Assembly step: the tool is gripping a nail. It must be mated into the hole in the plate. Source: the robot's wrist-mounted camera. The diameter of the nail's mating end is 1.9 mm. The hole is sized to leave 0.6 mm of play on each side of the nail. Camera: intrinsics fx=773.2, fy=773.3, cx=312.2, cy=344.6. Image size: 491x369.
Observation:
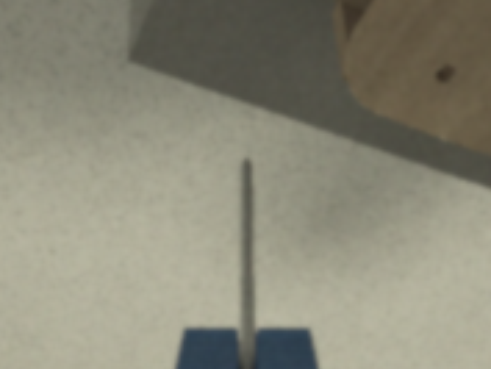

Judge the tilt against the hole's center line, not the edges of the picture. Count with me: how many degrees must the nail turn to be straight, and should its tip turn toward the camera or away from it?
17 degrees, toward the camera.
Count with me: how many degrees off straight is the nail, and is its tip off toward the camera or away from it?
17 degrees, away from the camera.
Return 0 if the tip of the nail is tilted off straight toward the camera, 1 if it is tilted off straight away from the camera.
1
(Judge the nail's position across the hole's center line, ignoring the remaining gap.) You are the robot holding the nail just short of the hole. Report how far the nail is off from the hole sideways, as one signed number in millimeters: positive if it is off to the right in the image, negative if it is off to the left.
-34.4 mm
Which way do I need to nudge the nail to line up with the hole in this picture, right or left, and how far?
Right, 34.4 mm
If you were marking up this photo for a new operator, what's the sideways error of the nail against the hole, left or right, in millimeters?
Left, 34.4 mm
